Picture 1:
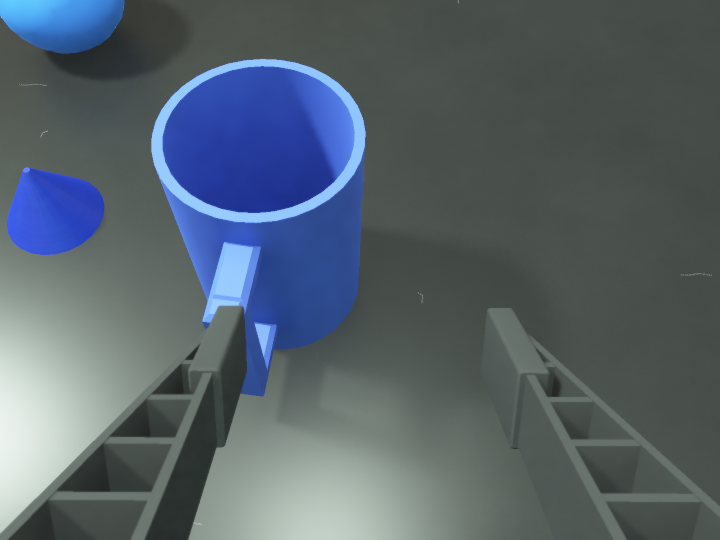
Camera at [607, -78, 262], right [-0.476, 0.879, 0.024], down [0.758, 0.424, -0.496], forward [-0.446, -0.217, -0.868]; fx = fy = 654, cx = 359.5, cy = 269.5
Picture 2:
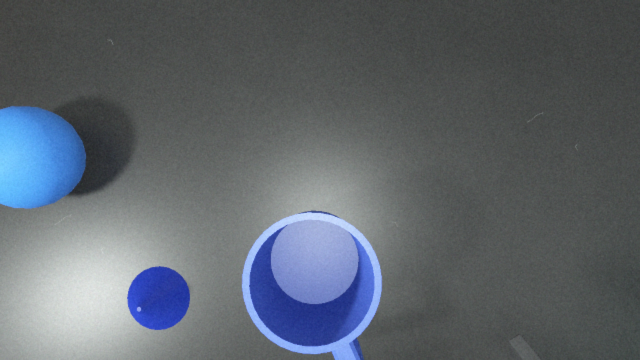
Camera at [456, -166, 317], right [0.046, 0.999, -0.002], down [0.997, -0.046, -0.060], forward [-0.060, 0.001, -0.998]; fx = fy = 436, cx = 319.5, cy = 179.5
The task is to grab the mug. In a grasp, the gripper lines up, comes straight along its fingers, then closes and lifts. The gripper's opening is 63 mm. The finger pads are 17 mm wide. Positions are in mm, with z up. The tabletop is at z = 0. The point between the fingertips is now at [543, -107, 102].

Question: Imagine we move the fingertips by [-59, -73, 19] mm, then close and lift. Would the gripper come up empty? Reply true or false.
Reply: true
